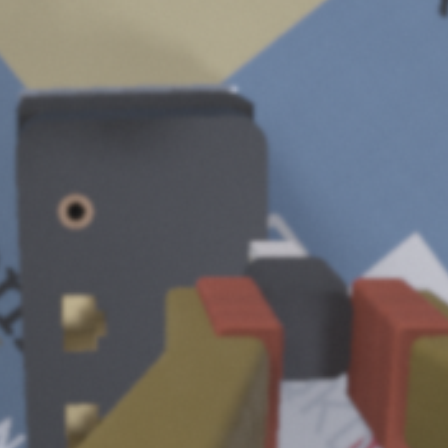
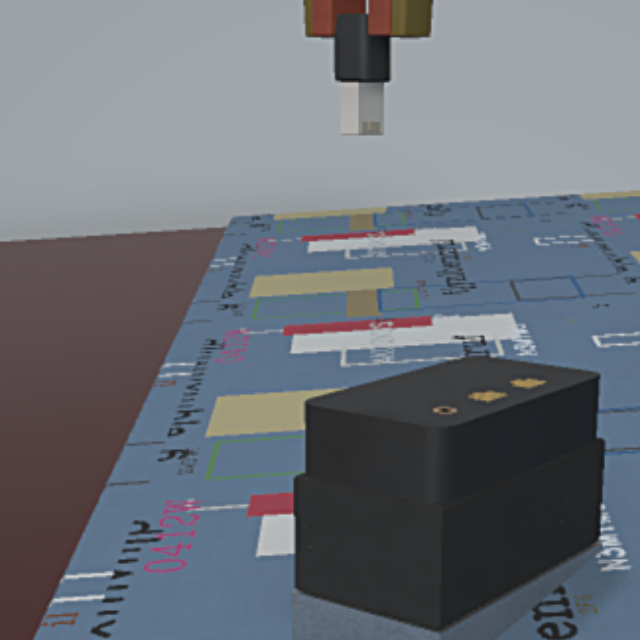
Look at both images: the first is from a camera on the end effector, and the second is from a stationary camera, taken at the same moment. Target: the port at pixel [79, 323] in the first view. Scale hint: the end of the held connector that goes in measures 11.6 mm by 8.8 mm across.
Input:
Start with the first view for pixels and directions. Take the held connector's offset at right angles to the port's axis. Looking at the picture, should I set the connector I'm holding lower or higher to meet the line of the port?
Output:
lower
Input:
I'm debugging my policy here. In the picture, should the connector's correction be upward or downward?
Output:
Downward
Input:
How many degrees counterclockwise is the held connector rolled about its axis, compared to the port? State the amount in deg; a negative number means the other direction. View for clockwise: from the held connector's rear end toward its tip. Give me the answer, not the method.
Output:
-2
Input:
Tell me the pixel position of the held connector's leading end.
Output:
(270, 278)
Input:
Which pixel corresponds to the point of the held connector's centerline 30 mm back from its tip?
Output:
(304, 330)
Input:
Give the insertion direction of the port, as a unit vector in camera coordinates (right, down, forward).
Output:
[0.00, -0.23, 0.97]
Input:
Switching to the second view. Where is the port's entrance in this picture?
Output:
(489, 396)
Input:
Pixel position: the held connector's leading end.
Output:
(362, 135)
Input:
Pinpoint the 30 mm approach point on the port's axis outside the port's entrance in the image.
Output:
(492, 300)
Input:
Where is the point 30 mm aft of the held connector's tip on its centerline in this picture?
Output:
(362, 26)
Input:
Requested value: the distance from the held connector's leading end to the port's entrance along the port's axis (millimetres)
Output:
78.3 mm
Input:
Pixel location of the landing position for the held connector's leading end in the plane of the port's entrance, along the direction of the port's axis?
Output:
(360, 397)
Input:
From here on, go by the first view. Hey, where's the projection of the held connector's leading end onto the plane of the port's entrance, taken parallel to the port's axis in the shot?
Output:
(214, 197)
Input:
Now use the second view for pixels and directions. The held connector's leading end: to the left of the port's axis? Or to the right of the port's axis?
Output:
Left
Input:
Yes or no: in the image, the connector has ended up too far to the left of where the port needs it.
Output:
Yes
